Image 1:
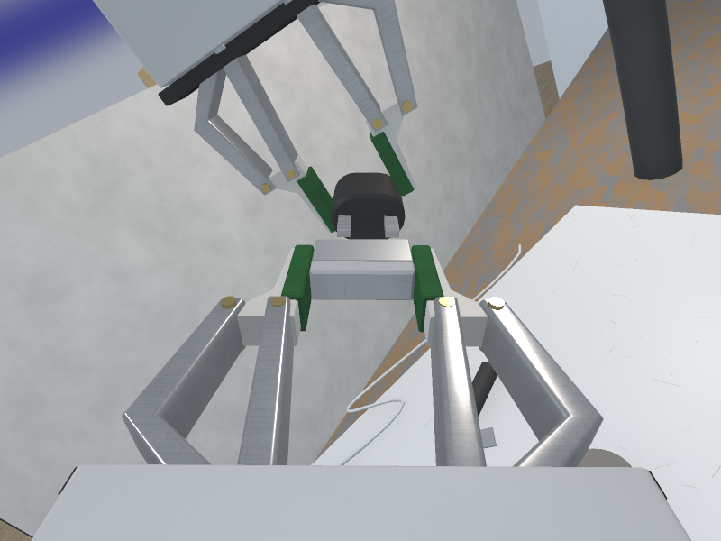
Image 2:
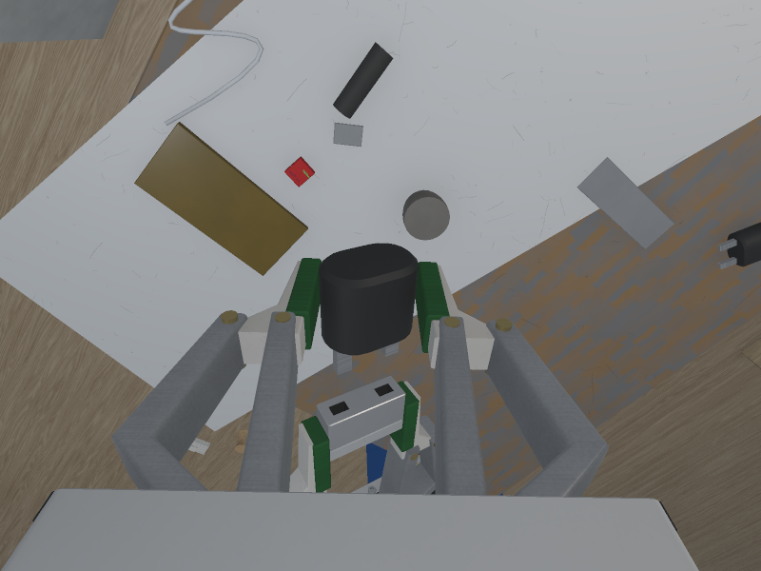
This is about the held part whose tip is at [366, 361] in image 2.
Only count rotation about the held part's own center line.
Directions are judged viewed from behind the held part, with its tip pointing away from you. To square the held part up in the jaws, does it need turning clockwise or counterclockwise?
Clockwise
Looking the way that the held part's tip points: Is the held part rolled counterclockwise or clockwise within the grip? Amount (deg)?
30 degrees counterclockwise
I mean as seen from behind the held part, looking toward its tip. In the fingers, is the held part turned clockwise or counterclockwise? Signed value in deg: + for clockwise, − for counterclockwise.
-30
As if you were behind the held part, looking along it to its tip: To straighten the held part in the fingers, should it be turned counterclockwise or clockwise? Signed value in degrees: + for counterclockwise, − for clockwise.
-30
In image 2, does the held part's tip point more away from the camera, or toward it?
Away
